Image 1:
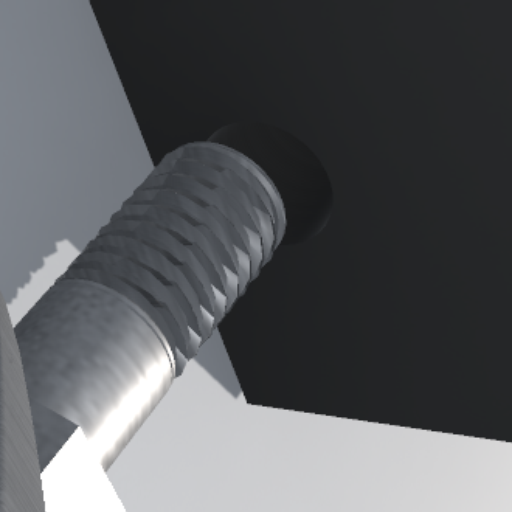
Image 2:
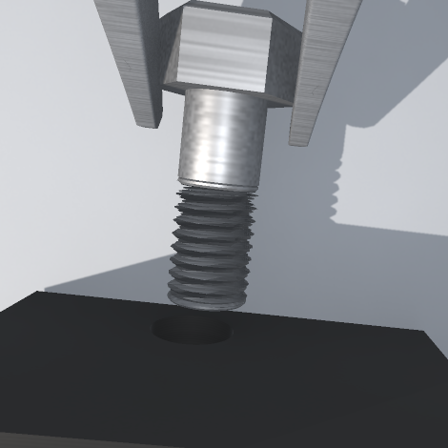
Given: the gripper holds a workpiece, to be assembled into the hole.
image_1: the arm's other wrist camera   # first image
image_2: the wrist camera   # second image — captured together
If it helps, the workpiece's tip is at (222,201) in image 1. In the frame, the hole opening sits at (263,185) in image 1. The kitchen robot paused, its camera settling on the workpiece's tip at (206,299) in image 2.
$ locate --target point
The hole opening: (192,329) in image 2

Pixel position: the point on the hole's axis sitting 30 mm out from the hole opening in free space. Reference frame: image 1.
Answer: (154,326)

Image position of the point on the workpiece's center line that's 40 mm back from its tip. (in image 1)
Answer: (56,402)

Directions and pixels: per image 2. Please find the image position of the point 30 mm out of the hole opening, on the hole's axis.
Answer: (204,208)

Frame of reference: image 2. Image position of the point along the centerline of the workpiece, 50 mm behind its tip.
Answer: (227,95)

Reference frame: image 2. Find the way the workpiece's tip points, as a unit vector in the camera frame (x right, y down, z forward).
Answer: [-0.12, 0.99, 0.12]

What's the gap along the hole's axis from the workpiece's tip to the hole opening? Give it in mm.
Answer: 7.2 mm

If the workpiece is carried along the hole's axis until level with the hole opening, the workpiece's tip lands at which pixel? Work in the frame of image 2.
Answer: (204,327)

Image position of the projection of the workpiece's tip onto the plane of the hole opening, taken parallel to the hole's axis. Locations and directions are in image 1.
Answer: (247,170)

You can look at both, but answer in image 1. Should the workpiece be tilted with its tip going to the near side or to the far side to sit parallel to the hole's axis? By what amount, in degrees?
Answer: far side, 1°

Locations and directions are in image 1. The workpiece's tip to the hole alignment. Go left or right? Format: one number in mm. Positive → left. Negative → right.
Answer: -3.1

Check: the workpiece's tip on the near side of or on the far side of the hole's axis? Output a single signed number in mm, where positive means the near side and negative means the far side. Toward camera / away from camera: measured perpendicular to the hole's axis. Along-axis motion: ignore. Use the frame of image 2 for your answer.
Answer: -1.4

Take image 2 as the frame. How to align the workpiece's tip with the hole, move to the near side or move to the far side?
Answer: near side

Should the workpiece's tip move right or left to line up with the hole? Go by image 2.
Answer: left

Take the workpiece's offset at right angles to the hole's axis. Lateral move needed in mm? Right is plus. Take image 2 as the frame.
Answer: -2.8 mm
